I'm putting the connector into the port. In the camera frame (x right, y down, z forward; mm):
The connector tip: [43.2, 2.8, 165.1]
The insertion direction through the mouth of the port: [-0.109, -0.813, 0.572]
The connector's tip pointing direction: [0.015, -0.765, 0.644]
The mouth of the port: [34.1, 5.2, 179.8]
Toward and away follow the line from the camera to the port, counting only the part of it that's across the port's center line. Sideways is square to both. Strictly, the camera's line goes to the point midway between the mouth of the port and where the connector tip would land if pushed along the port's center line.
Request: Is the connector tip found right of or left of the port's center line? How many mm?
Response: right, 12.2 mm

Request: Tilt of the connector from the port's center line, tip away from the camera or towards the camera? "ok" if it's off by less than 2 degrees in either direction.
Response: away

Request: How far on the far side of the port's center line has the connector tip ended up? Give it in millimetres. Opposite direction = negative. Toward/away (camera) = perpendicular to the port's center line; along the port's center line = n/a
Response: -10.0

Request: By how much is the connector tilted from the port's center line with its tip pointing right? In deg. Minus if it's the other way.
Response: +5
